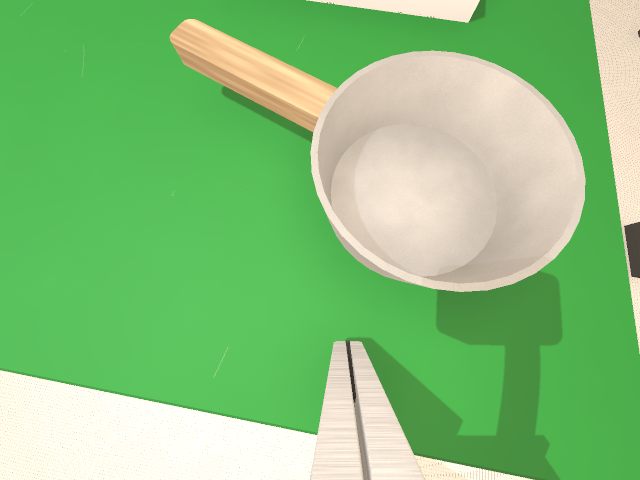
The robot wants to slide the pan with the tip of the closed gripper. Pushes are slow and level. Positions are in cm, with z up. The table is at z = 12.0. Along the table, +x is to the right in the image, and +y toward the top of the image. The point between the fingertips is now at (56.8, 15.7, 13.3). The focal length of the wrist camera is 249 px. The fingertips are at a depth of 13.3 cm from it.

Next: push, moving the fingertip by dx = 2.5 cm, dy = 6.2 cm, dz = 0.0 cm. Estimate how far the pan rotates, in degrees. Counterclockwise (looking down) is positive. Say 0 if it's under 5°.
0

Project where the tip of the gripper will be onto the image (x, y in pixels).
(386, 232)

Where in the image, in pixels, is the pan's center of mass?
(409, 177)
